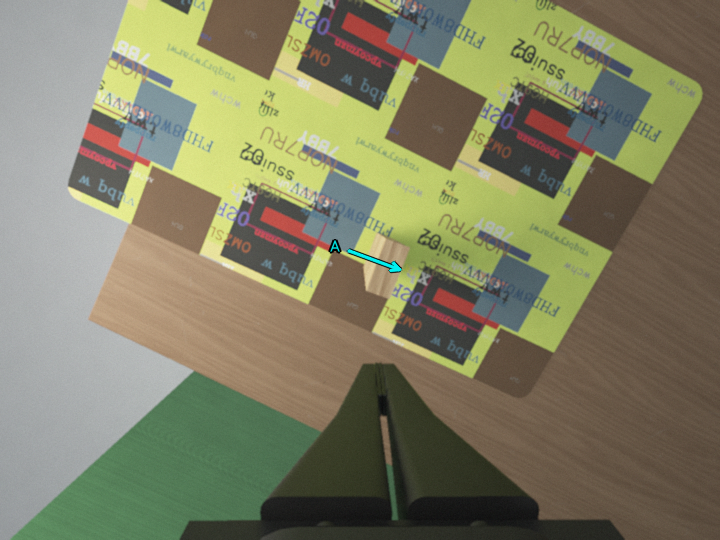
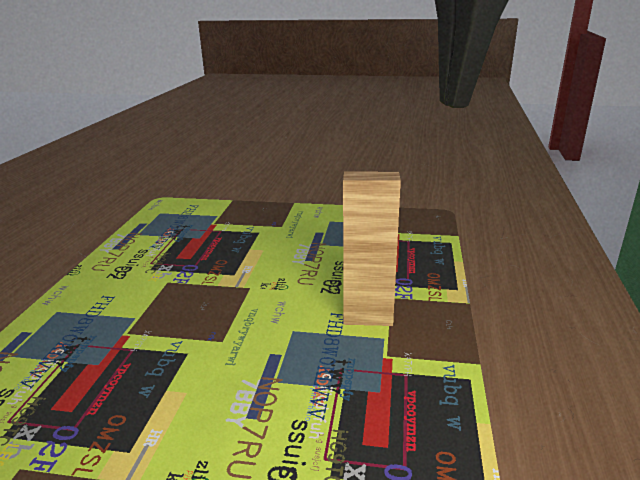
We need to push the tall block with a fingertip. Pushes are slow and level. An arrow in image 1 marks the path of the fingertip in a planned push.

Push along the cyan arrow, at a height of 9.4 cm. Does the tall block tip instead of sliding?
Yes
